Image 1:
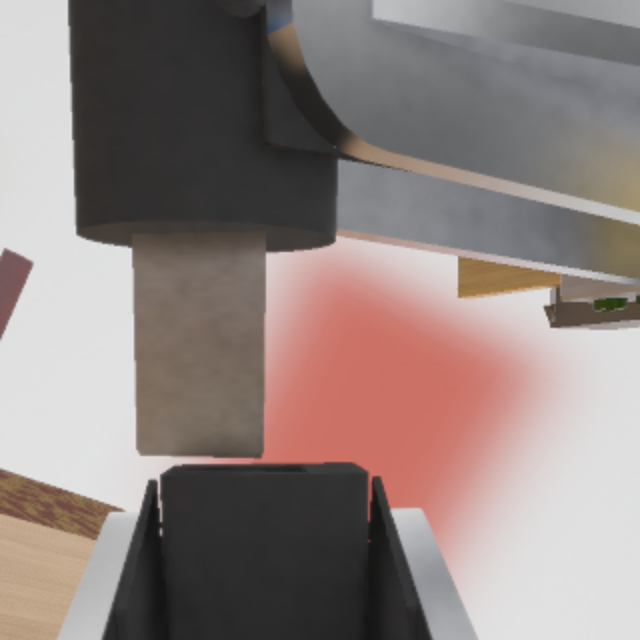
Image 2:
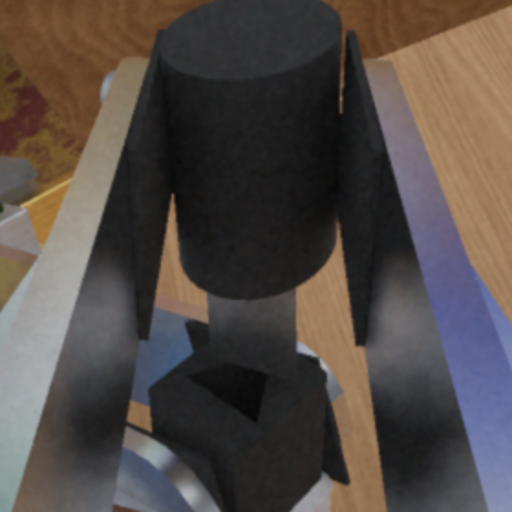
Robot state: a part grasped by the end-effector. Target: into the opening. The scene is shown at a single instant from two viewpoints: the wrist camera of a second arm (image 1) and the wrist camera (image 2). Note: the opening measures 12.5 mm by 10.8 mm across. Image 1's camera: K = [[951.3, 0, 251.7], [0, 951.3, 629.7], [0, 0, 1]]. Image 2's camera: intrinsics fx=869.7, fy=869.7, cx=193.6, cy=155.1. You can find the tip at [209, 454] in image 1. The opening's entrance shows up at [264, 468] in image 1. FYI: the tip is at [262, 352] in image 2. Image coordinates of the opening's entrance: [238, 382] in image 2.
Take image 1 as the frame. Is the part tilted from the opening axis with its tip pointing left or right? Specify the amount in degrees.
1° left
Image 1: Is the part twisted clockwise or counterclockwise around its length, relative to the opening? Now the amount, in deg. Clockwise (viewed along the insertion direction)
18° counterclockwise
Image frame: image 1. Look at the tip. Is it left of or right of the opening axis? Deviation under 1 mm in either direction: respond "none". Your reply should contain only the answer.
left
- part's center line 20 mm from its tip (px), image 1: [208, 230]
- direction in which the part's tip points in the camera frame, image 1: [-0.01, 0.97, 0.25]
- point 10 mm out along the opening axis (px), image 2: [237, 324]
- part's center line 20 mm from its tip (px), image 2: [258, 233]
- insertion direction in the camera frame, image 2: [0.04, 0.86, 0.52]
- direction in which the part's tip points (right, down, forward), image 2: [0.07, 0.85, 0.52]
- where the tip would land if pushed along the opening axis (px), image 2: [262, 360]
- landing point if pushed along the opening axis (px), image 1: [209, 469]
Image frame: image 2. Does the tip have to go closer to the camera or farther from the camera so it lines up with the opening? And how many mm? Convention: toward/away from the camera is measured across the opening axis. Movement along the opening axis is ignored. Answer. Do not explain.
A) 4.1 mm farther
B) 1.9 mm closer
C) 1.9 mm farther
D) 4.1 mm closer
D
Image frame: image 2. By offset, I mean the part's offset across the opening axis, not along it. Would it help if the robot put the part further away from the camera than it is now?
No
